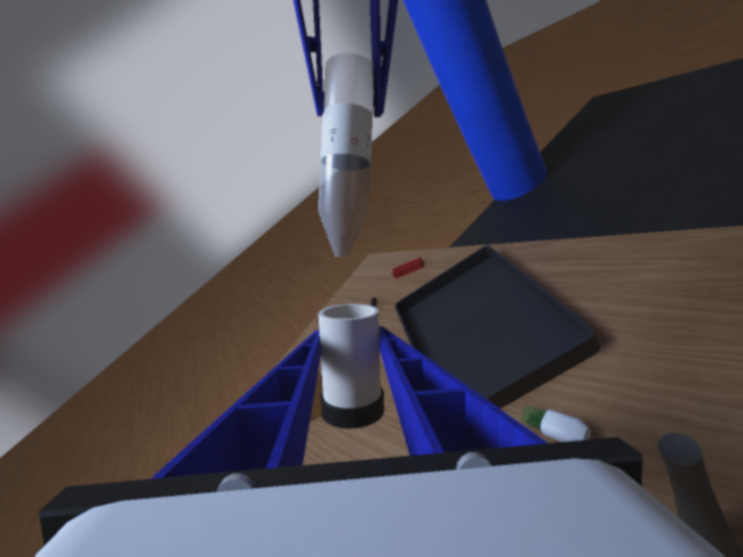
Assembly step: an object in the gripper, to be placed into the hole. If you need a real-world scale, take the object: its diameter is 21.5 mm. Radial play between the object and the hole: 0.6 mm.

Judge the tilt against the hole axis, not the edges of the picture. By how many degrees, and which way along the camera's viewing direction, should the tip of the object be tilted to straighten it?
10° away from the camera
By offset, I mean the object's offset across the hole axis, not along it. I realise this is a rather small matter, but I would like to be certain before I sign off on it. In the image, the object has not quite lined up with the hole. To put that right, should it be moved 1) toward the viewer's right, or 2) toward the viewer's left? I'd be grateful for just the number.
1
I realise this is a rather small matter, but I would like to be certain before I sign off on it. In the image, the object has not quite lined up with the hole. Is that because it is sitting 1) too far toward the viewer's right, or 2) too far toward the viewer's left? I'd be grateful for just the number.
2
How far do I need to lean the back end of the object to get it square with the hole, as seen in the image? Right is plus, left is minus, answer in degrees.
-5°
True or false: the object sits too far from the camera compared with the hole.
True
